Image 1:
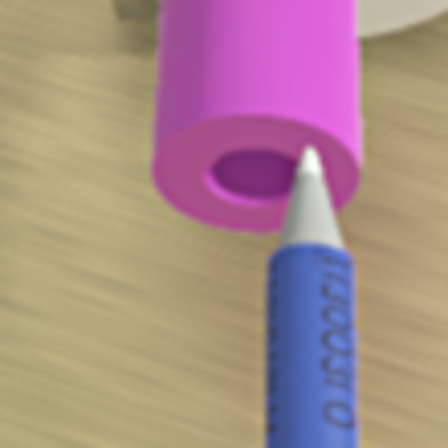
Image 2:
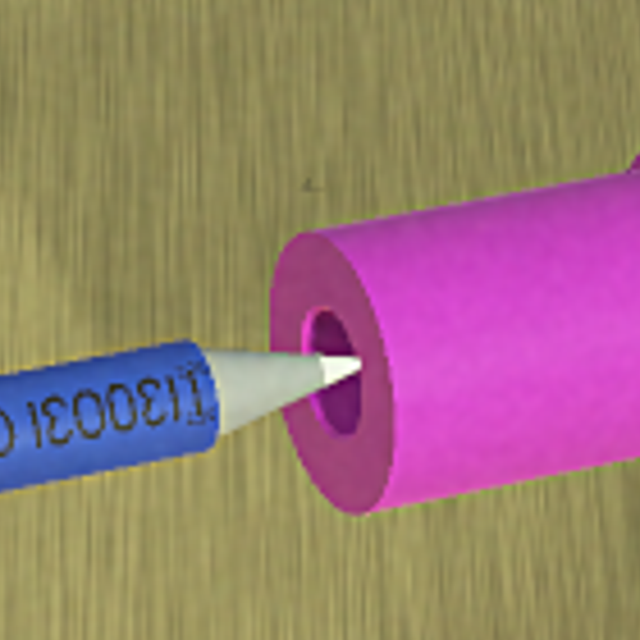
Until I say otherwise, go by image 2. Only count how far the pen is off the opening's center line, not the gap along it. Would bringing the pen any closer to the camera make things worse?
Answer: Yes
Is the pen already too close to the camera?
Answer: Yes
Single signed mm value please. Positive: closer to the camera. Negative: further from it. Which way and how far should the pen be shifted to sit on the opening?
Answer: -10.4
